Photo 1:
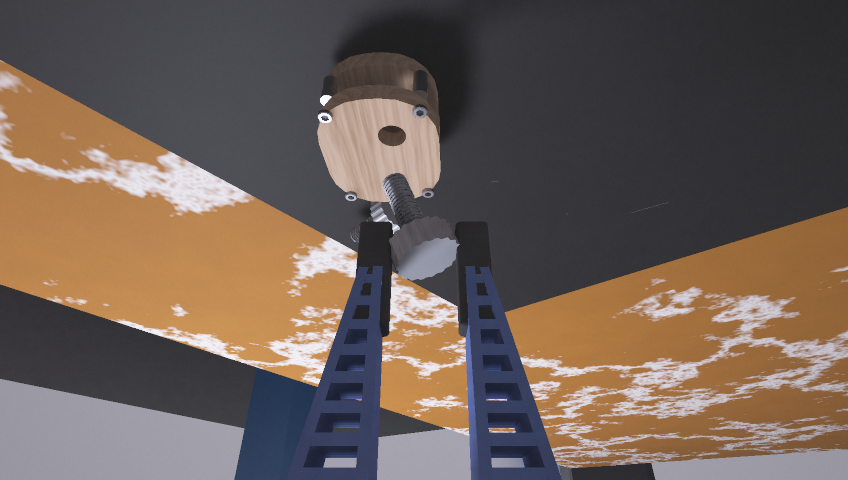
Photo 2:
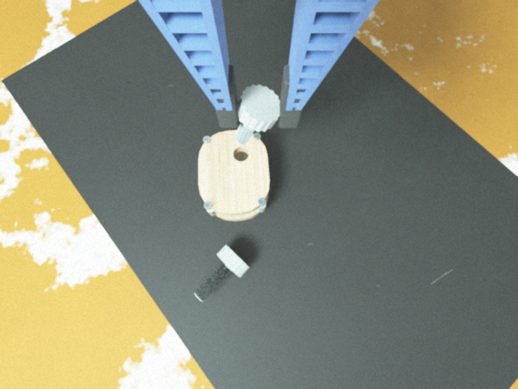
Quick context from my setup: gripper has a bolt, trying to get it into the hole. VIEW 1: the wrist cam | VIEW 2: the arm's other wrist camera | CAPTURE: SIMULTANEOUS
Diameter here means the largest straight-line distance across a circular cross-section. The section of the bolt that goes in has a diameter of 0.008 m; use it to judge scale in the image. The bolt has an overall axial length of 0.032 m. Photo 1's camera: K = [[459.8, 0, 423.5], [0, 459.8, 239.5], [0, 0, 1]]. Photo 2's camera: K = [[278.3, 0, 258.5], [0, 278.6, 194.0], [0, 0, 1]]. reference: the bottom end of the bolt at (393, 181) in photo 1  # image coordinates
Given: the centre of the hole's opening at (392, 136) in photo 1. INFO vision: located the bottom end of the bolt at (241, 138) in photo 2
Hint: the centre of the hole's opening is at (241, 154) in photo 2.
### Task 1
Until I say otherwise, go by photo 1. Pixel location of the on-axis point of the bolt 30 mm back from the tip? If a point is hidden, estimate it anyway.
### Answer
(426, 255)

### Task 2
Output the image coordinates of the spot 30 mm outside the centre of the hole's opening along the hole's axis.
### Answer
(388, 207)

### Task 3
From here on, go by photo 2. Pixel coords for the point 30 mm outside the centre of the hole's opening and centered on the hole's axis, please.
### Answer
(237, 129)

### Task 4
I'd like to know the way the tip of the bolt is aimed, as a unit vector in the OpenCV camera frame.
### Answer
[-0.35, 0.30, 0.89]

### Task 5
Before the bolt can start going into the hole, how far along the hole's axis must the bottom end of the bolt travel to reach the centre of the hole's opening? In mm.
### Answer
20 mm

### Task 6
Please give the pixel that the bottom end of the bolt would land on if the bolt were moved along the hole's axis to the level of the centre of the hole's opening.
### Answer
(243, 154)

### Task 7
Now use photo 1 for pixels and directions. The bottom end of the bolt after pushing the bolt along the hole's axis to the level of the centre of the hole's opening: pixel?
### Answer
(395, 136)

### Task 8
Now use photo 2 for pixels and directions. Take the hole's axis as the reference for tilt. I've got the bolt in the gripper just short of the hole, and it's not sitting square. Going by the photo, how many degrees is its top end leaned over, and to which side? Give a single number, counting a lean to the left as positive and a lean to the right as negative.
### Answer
-20.5°

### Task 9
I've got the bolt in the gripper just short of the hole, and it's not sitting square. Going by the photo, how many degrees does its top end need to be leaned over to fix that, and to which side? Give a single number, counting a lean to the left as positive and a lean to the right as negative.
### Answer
20.5°
